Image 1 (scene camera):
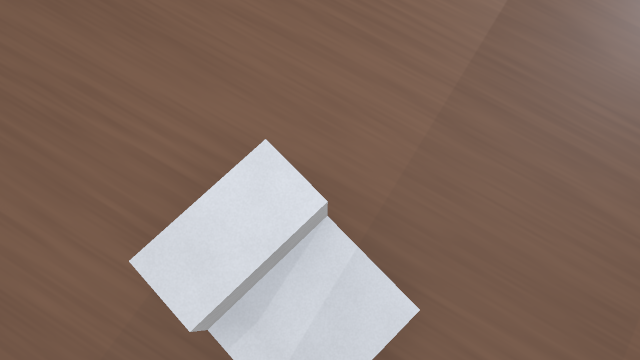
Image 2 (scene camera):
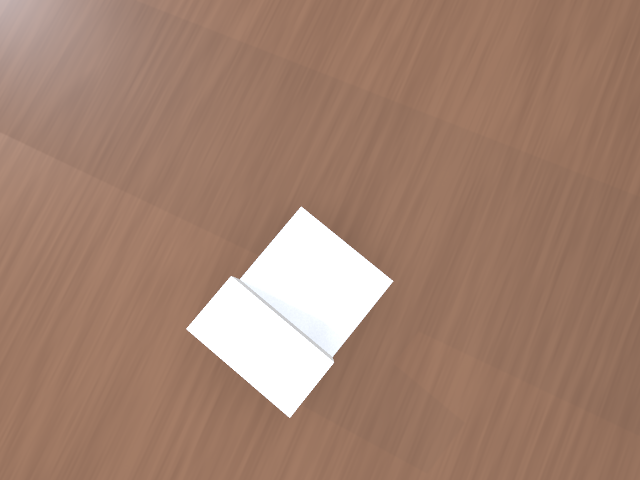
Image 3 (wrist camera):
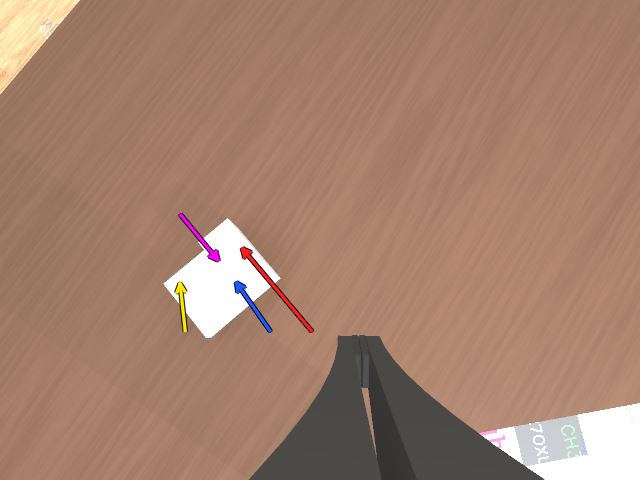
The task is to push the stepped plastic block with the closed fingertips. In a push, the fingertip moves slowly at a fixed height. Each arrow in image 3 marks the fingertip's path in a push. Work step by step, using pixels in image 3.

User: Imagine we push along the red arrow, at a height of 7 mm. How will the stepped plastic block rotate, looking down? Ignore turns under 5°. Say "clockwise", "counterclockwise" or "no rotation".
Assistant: Center of mass: (229, 273)
Path: (311, 330) to (242, 248)
Looking along the push, its line passes 20 mm right of the center of mass.
Pushing on the right turns it counterclockwise.
Answer: counterclockwise
